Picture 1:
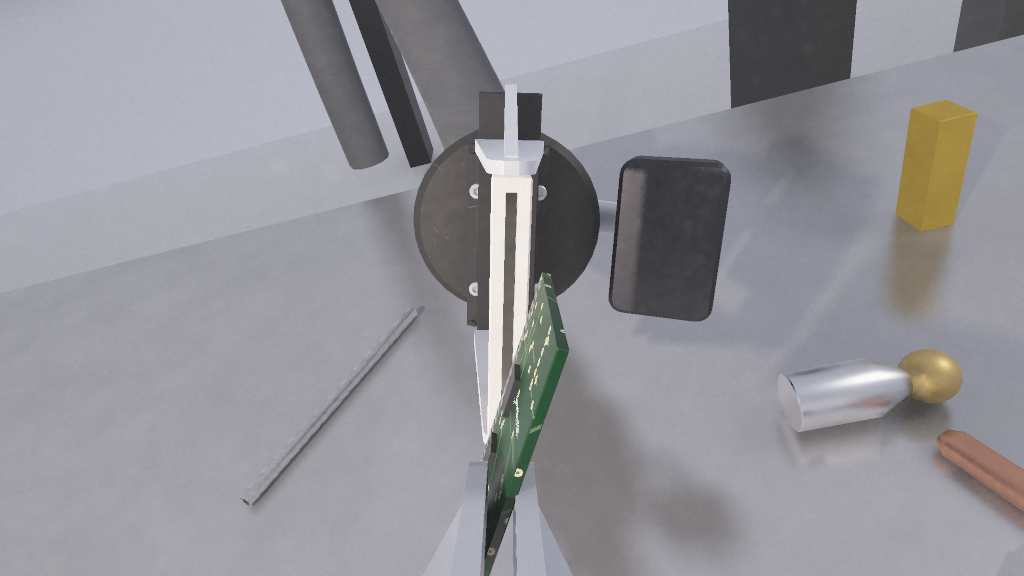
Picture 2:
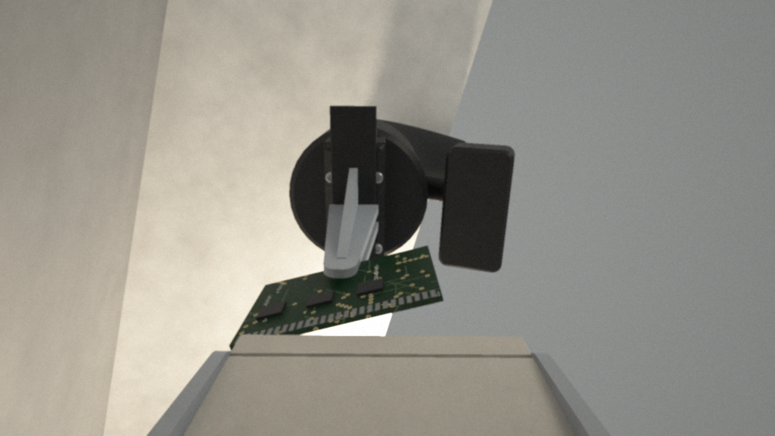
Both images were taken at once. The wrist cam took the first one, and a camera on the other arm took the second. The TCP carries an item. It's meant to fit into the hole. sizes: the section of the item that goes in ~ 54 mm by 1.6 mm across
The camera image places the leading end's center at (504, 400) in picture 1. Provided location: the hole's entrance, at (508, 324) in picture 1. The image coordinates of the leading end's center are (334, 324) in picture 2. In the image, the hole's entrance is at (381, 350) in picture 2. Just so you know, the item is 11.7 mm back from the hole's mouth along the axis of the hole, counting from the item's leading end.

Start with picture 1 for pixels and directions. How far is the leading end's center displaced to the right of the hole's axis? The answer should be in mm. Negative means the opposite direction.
-1
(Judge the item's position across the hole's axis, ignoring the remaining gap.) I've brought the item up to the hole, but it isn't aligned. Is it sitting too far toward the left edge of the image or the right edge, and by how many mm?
The left edge, 1 mm
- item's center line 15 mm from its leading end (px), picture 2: (340, 295)
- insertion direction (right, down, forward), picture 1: [-0.01, -0.29, 0.96]
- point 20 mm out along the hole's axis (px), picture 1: (508, 364)
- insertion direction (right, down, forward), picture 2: [0.01, 0.29, -0.96]
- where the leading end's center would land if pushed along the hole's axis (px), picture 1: (504, 374)
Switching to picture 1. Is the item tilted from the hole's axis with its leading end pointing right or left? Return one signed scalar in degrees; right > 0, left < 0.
0
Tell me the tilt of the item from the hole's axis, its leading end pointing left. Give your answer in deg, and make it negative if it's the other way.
0
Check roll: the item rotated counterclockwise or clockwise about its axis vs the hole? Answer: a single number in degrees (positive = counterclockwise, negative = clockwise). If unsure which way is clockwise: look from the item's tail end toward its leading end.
-15
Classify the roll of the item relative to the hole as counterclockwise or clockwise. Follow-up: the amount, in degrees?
15° clockwise
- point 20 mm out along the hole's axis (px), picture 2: (381, 305)
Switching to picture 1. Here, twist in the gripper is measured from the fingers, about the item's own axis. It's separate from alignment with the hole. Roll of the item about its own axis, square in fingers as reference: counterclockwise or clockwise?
clockwise
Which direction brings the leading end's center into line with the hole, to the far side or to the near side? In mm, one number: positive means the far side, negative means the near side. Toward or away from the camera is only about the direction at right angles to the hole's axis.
-11
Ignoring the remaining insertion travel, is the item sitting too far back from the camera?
Yes.
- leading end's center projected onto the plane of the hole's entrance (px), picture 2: (328, 352)
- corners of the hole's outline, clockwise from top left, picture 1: (505, 192), (517, 193), (510, 438), (500, 438)
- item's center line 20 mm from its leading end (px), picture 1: (503, 460)
